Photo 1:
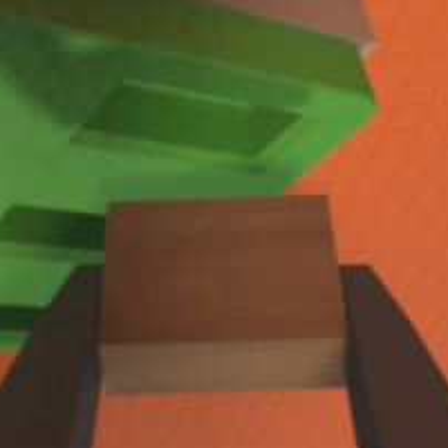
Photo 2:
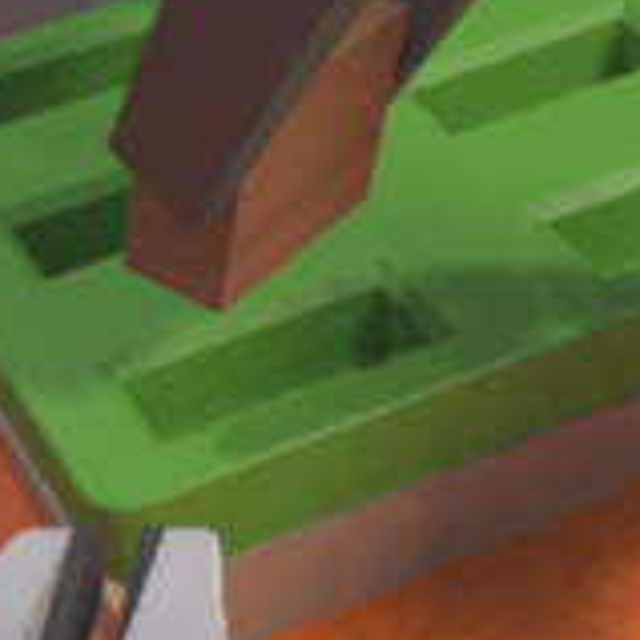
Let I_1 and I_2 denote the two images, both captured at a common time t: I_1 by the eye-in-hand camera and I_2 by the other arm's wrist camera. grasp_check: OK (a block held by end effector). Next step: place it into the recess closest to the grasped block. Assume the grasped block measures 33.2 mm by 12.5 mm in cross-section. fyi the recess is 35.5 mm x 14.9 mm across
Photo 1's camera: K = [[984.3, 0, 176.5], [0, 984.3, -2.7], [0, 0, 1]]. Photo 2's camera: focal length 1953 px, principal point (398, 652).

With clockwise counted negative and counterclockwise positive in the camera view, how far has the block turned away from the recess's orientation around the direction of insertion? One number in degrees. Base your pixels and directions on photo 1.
+34°
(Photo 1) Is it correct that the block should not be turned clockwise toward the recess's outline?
No
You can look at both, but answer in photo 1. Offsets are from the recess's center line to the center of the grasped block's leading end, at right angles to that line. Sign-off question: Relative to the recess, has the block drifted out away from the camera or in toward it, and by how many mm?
Out away from the camera, 1 mm
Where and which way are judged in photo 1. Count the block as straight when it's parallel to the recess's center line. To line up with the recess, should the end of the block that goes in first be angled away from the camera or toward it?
toward
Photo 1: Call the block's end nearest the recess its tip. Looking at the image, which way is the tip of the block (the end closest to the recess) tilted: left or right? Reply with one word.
right
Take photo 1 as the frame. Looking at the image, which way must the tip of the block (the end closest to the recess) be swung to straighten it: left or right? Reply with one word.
left
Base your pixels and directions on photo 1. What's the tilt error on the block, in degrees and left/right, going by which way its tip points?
8° right
